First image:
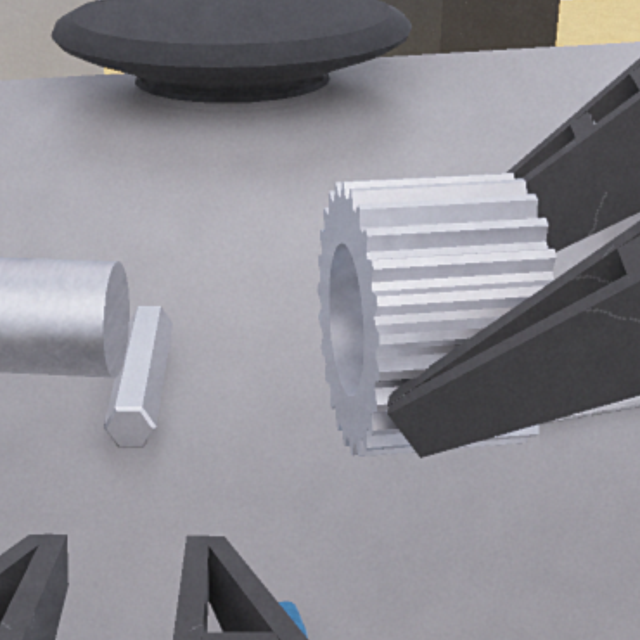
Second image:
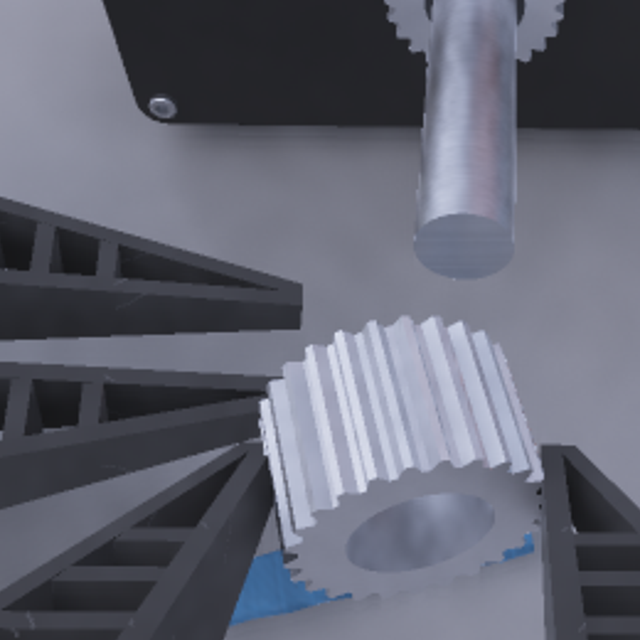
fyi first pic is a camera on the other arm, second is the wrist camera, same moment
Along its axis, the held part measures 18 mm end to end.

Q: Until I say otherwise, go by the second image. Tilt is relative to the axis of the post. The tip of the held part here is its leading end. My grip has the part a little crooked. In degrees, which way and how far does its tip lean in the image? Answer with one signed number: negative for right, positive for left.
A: 16.1°
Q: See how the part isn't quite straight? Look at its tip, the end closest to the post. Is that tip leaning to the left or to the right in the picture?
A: Left
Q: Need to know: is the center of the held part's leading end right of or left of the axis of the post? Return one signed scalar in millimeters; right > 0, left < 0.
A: -8.1
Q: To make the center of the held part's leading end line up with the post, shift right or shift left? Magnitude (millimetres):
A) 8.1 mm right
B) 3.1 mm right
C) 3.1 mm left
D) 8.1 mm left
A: A
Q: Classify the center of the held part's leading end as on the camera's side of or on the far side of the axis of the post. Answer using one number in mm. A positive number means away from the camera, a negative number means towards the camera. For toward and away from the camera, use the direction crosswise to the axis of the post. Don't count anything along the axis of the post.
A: -3.8
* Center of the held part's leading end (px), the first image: [345, 320]
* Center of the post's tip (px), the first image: [116, 319]
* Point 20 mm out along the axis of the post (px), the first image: [295, 327]
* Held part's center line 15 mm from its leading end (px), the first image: [486, 310]
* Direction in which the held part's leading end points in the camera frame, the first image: [-0.99, 0.07, -0.13]
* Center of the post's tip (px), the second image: [464, 247]
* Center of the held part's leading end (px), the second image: [386, 395]
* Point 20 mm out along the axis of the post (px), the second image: [458, 376]
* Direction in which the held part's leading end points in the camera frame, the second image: [-0.27, -0.76, 0.59]
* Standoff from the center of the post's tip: 25.8 mm
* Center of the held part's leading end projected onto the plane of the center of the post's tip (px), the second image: [401, 223]
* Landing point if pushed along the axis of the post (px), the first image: [98, 310]
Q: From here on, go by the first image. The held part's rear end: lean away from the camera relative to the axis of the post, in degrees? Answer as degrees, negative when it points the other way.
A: 15.0
